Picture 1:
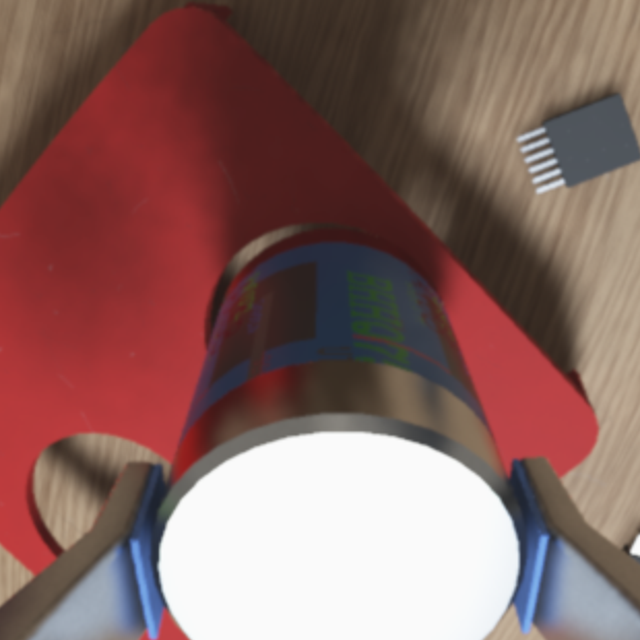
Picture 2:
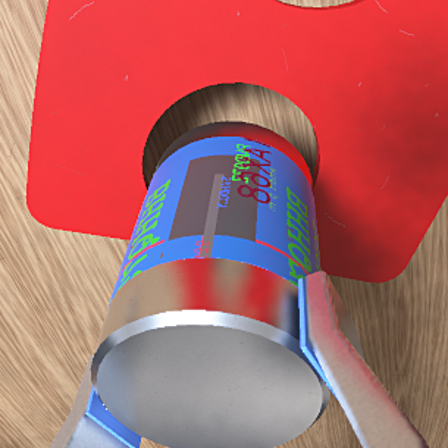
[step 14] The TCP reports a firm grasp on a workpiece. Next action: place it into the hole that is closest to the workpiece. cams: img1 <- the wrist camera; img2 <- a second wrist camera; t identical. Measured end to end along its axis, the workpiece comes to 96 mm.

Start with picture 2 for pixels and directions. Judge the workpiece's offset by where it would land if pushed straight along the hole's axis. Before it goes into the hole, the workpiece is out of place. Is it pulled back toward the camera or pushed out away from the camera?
Pushed out

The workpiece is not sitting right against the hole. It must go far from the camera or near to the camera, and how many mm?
Near to the camera, by 6 mm.

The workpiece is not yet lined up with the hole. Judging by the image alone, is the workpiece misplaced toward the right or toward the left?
Toward the left

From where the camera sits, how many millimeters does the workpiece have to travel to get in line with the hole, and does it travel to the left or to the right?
1 mm, to the right

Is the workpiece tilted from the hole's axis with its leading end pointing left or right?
right

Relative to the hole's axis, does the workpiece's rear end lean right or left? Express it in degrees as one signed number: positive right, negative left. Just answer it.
-8

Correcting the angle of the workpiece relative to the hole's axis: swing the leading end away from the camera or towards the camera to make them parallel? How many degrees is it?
away, 1°

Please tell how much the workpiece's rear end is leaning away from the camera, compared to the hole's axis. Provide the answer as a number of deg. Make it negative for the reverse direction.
1
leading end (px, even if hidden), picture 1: [332, 335]
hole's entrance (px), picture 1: [324, 343]
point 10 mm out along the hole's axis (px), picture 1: [318, 358]
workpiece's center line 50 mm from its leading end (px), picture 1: [335, 434]
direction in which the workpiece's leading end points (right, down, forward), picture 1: [-0.01, -0.33, 0.94]
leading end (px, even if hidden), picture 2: [232, 190]
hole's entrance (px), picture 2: [231, 166]
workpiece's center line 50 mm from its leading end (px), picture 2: [221, 277]
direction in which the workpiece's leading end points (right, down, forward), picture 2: [0.01, -0.73, 0.69]
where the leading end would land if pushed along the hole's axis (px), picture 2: [231, 181]
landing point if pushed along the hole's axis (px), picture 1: [335, 325]
